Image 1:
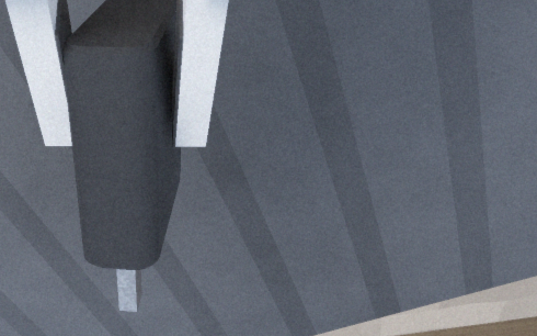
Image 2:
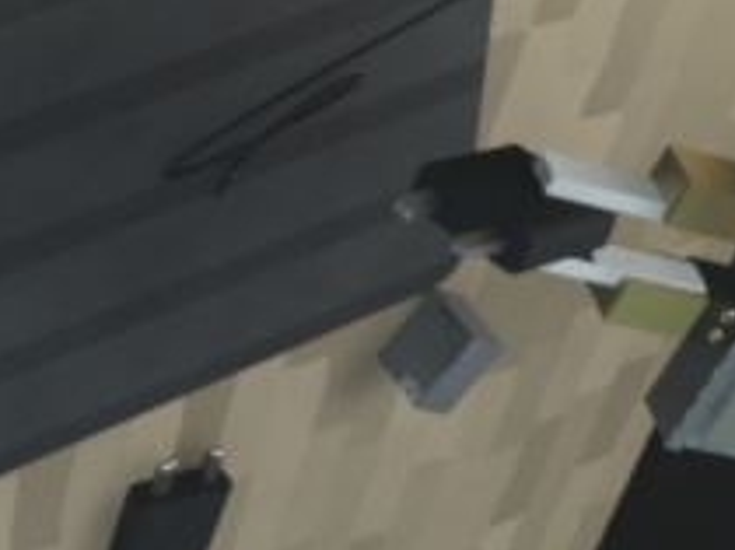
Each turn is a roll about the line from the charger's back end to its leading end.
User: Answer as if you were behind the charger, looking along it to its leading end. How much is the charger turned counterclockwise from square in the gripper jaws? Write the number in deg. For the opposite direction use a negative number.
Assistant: -9
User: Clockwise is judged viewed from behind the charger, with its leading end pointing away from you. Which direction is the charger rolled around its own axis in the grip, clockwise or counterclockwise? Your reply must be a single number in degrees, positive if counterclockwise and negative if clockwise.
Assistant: -9
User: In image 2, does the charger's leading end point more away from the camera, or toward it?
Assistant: Toward
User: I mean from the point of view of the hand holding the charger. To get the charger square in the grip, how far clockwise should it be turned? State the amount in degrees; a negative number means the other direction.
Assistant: -9
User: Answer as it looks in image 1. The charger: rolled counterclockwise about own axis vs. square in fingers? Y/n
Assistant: No
